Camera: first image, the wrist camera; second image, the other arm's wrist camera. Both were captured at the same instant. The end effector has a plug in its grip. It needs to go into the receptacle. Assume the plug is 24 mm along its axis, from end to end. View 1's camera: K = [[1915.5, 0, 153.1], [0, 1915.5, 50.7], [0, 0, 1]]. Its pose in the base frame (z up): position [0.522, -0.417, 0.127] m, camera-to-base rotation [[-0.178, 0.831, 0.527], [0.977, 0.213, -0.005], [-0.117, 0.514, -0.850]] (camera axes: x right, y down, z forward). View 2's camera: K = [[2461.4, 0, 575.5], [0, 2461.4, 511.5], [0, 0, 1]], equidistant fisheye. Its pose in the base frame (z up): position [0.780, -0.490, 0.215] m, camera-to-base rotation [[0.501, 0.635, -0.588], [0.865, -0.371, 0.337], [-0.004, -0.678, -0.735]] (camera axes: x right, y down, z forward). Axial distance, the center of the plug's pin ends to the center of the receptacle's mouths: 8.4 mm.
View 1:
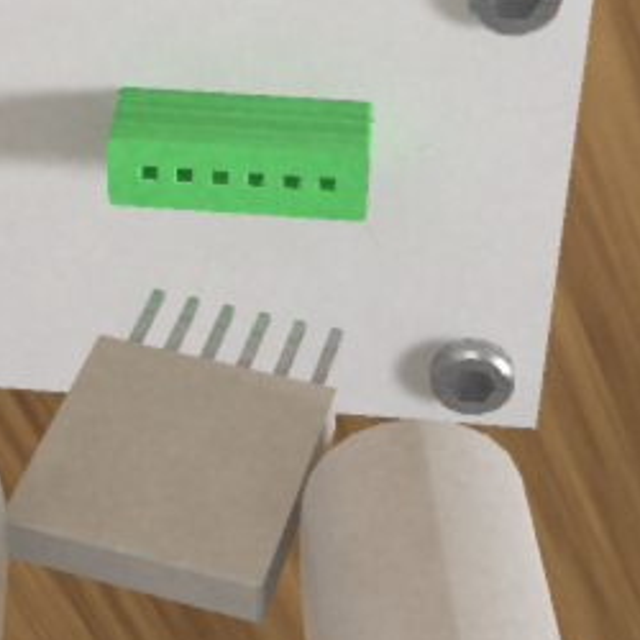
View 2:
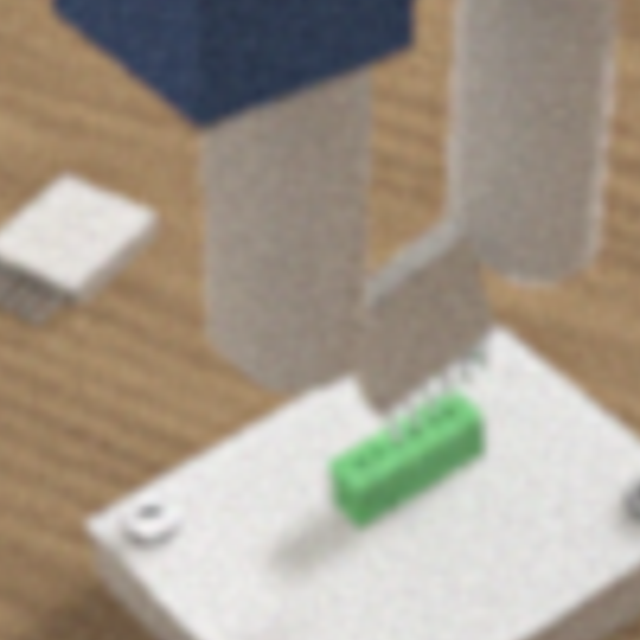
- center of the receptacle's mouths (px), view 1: (237, 180)
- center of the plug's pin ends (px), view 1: (247, 313)
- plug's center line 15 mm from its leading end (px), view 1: (177, 464)
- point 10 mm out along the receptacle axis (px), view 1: (225, 265)
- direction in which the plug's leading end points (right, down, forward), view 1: [0.33, -0.53, 0.79]
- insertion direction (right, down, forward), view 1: [0.12, -0.51, 0.85]
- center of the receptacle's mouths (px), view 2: (406, 437)
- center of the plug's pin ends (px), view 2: (441, 403)
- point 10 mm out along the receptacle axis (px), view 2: (401, 374)
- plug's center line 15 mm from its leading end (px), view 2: (415, 321)
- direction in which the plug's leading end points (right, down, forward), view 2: [0.14, 0.53, 0.83]
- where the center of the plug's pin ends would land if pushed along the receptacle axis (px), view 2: (444, 455)
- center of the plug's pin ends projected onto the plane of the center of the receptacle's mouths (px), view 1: (255, 240)

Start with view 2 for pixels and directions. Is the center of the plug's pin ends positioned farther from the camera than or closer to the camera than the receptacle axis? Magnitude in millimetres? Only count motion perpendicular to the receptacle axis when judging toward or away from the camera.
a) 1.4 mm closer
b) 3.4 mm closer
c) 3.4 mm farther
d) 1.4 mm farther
b

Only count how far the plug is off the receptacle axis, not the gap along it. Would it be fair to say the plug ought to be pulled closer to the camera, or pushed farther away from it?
pushed

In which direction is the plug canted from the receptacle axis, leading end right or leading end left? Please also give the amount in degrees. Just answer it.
9 deg right

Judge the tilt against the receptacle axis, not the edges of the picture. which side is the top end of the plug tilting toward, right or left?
left

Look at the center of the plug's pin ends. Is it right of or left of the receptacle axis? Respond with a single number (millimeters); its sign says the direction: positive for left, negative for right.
-4.2

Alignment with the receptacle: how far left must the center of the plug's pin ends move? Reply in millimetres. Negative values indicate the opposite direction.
4.2

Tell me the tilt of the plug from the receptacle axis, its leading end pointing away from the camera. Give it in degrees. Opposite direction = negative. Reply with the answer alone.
9

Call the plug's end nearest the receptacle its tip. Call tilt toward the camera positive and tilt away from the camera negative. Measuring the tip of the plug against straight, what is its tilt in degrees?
-9°
